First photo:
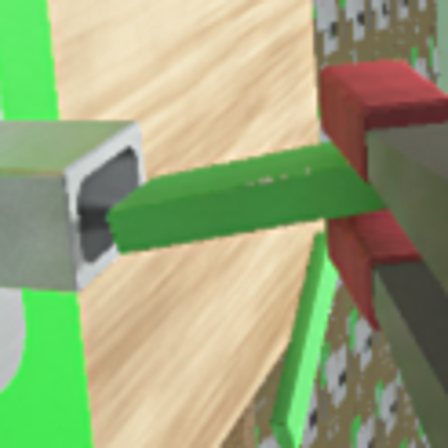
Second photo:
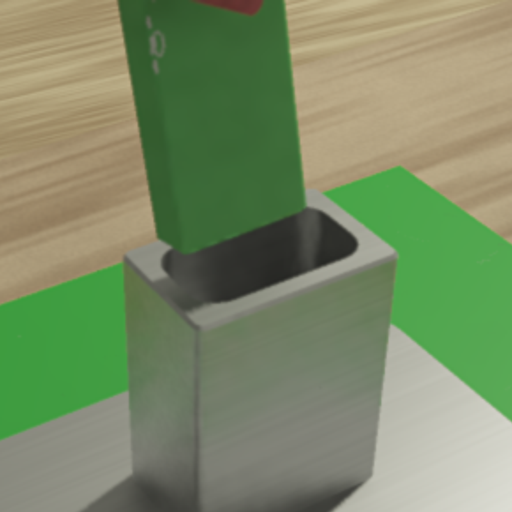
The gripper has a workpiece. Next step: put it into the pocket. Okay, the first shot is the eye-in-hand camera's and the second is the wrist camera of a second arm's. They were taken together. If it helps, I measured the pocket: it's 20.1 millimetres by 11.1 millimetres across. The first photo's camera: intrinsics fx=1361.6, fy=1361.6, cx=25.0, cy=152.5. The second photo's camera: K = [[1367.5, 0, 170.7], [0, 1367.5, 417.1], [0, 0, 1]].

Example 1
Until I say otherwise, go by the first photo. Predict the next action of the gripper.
Tilt the workpiece's rear end 12 degrees toward the bottom of the picture and 5 degrees away from the viewer, pivoting on its tip. Shift the workpiece 3.3 mm away from the viewer. Then push it straight in.
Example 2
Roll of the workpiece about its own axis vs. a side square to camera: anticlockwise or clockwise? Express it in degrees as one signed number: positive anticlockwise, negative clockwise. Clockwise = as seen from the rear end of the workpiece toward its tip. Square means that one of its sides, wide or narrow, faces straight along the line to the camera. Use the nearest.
13
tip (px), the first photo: (134, 215)
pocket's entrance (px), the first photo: (110, 203)
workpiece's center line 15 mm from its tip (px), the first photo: (248, 193)
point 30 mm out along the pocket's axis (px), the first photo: (350, 212)
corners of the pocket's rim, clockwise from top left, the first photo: (74, 184), (136, 139), (143, 220), (83, 272)
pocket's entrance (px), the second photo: (260, 252)
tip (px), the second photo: (232, 226)
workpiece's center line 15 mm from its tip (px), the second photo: (212, 77)
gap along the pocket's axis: 4.6 mm
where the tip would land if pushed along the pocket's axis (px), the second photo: (232, 264)
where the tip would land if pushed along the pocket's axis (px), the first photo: (99, 214)
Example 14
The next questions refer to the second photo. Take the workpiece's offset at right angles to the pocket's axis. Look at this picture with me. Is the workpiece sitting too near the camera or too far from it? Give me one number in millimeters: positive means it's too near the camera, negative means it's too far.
+2.2 mm
